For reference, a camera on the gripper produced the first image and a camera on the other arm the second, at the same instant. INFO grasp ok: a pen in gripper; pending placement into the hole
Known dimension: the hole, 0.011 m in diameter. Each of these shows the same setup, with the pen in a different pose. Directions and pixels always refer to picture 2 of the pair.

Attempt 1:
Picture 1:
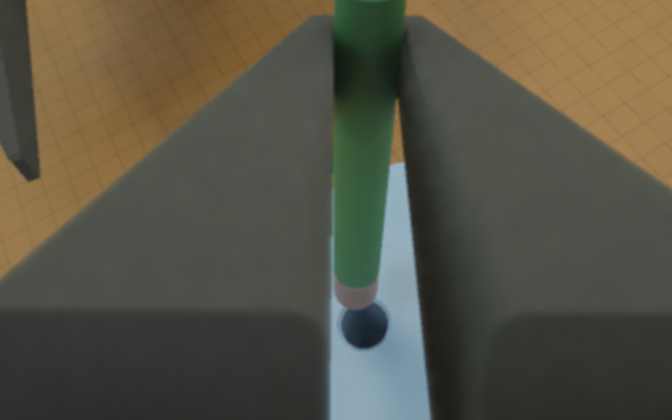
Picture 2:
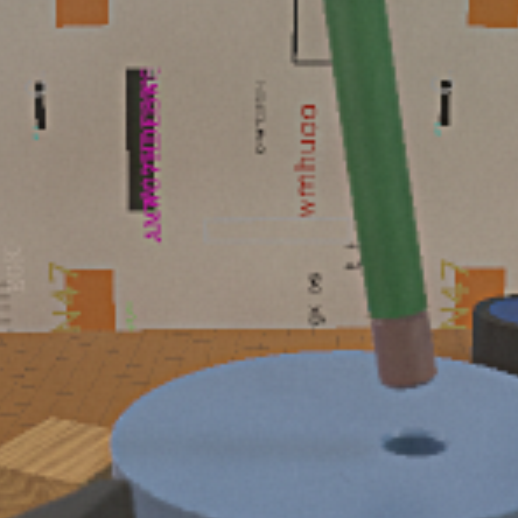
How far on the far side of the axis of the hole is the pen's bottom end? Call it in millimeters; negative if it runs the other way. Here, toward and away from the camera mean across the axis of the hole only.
-3
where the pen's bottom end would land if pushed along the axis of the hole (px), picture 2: (407, 448)

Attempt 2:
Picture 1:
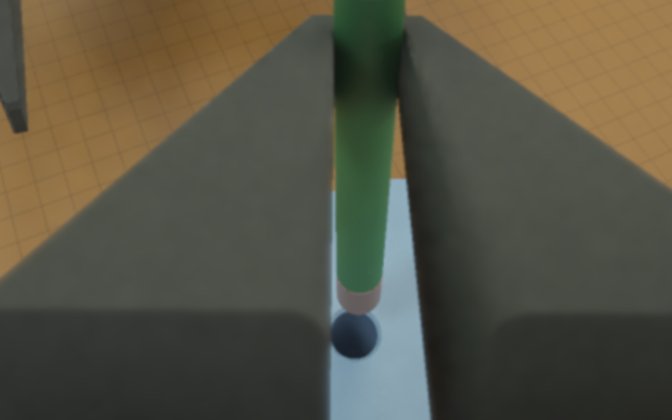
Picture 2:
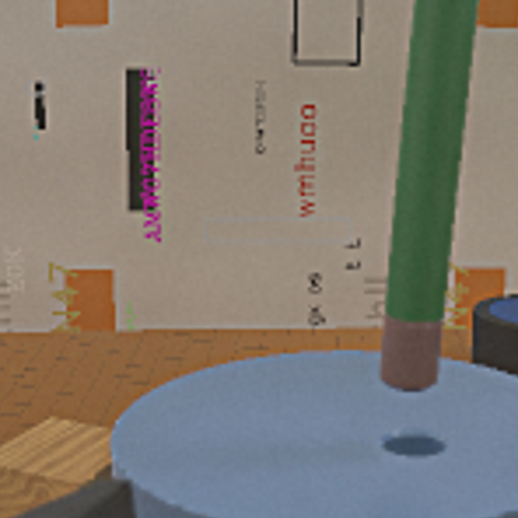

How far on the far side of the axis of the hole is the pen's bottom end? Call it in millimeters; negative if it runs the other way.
-4
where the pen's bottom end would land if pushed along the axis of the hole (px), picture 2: (406, 450)

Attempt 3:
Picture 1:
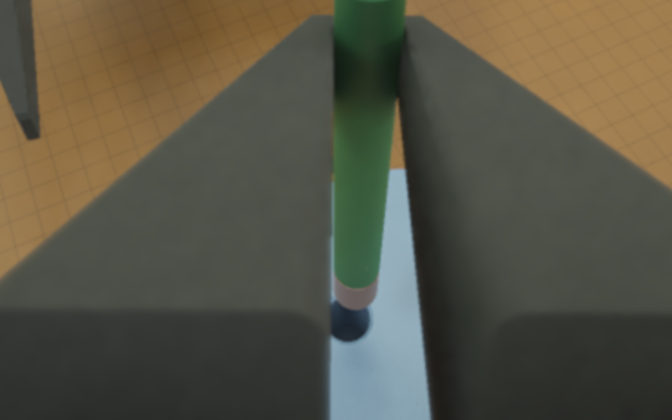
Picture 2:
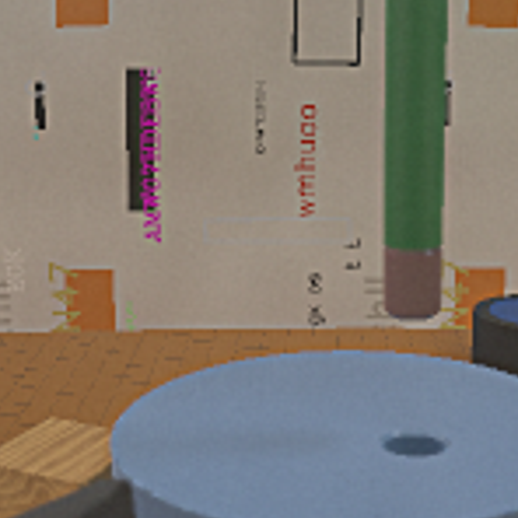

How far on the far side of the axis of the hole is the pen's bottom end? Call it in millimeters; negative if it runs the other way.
2
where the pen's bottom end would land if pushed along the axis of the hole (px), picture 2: (409, 438)

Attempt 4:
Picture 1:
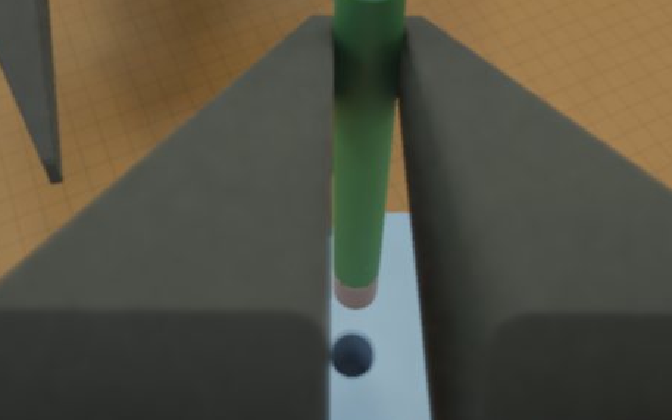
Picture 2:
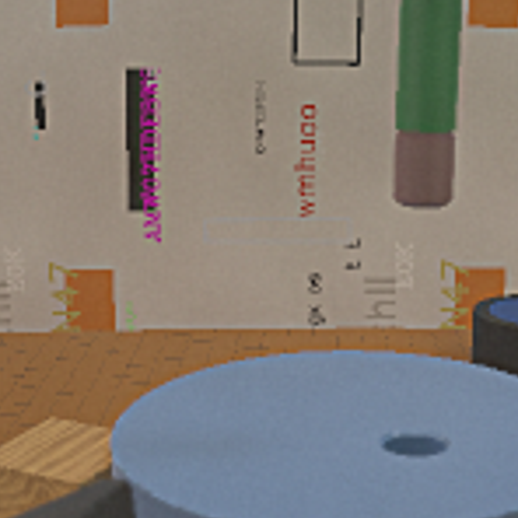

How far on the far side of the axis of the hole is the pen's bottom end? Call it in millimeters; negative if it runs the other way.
0
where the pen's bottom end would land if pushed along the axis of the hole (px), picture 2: (414, 442)

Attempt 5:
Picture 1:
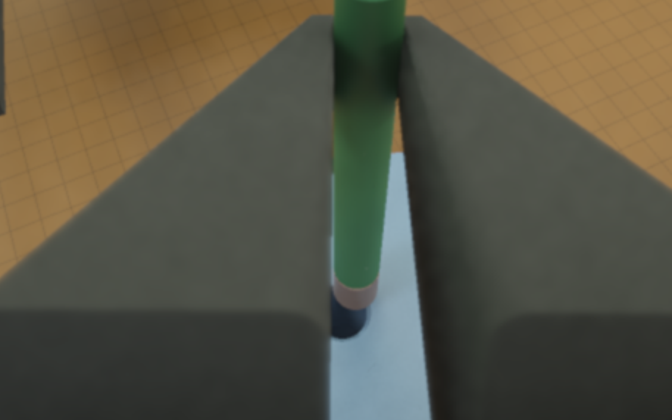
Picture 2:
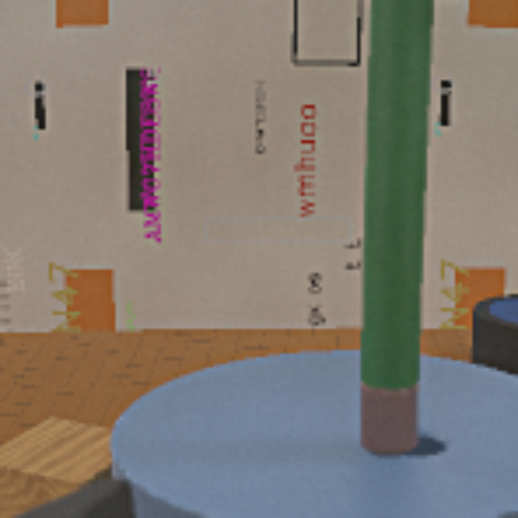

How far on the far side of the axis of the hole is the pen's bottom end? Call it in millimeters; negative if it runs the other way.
-4
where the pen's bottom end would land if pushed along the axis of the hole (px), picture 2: (388, 449)

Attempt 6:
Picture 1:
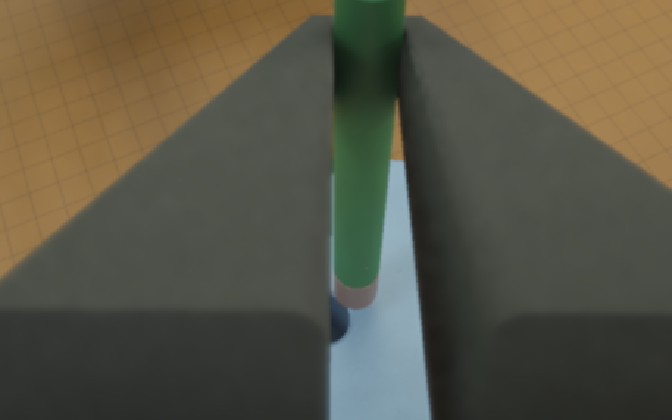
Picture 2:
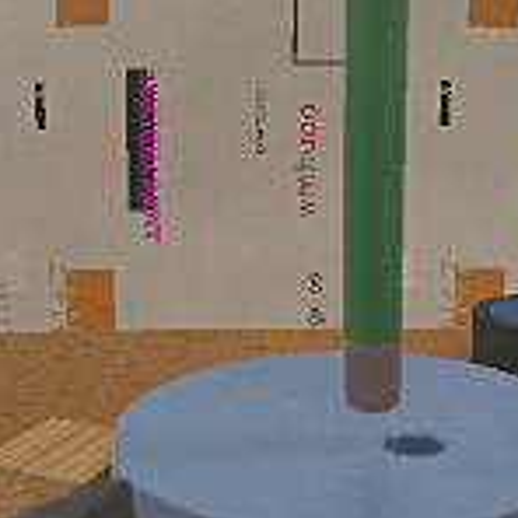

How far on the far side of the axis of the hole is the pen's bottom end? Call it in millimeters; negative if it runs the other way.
-1
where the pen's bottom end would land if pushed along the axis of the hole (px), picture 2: (372, 444)
